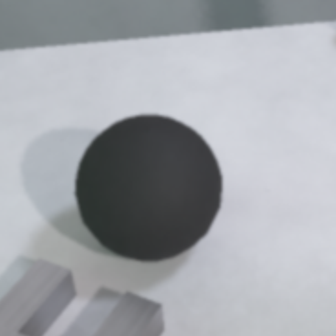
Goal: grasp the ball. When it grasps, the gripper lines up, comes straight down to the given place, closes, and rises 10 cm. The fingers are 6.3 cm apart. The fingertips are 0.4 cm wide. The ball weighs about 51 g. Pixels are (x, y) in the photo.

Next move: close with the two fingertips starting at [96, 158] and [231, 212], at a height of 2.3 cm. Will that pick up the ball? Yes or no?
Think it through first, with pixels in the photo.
Way in: clear.
The fingers overlap it by 3.1 cm from their tips.
Width at the pads: 5.3 cm
Once gripped, the pads press on it about 10° from head-on.
Weight: about 51 g
Center of mass: [149, 187], 0.7 cm horizontally from the middle of where it's gripped
The pads can hold that.
Answer: Yes
